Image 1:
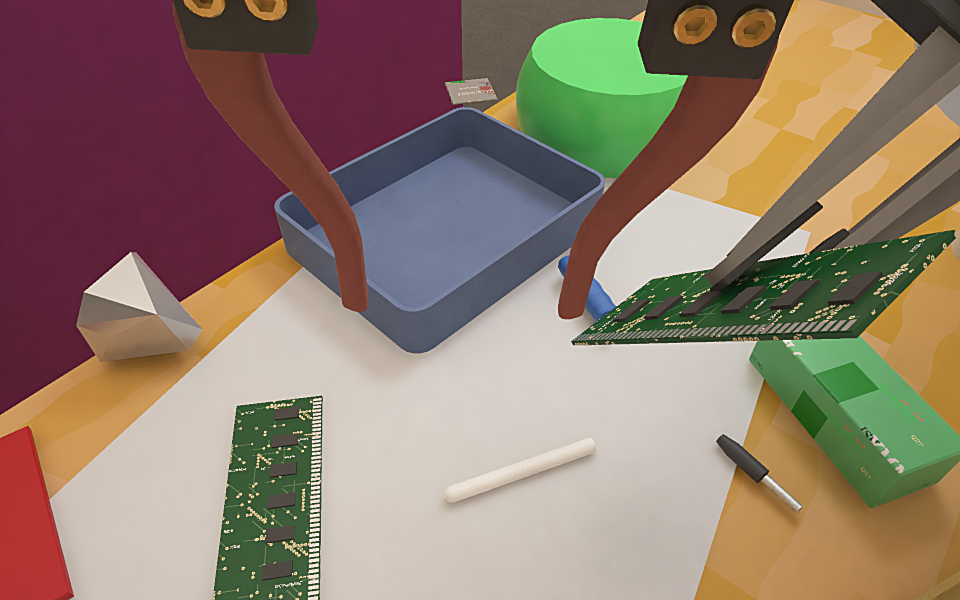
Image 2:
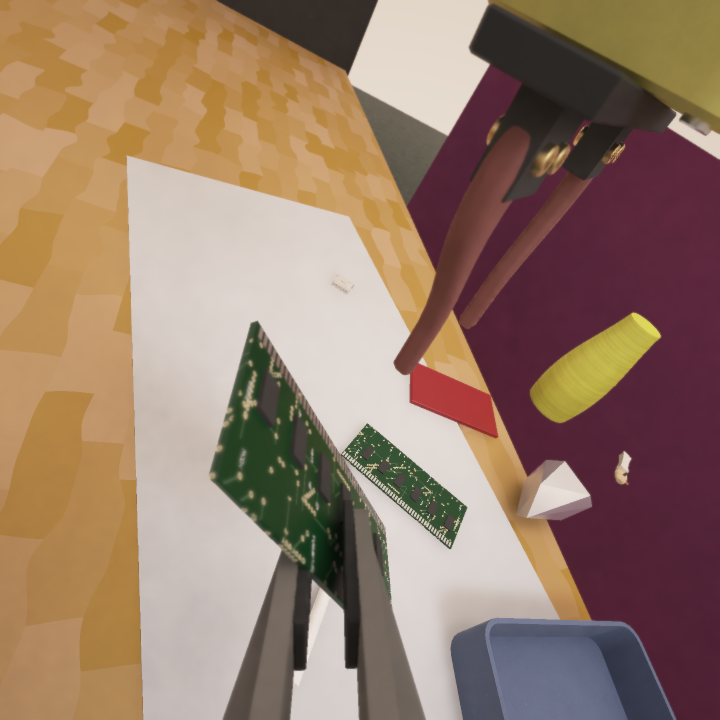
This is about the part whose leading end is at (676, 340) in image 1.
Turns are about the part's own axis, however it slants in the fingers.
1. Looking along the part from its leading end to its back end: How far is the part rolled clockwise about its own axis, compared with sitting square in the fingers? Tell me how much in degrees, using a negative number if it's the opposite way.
22
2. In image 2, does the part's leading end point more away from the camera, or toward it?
Away
